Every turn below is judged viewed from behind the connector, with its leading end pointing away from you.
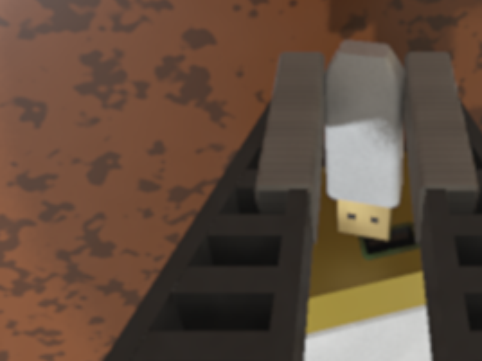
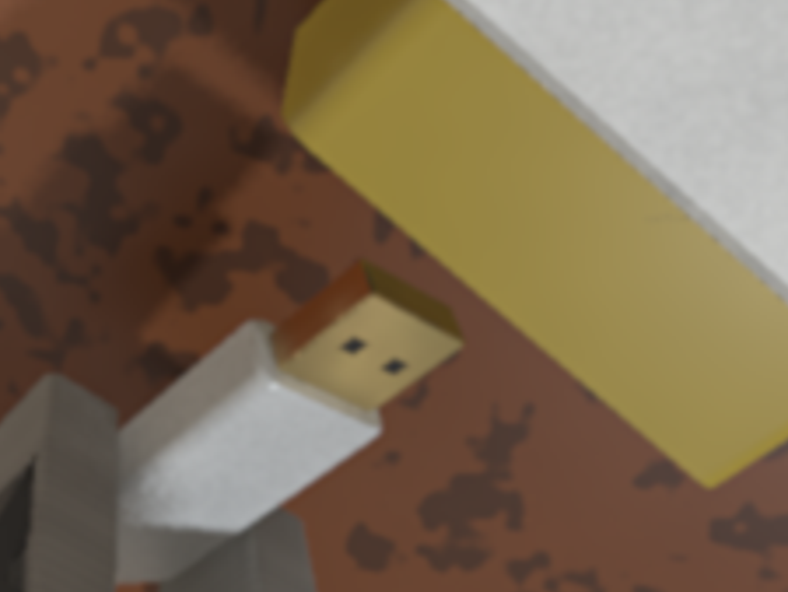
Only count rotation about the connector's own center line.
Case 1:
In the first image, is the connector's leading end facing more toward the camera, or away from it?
away
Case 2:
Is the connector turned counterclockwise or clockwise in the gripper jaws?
clockwise
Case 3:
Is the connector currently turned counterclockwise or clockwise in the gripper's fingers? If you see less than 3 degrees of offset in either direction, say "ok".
clockwise
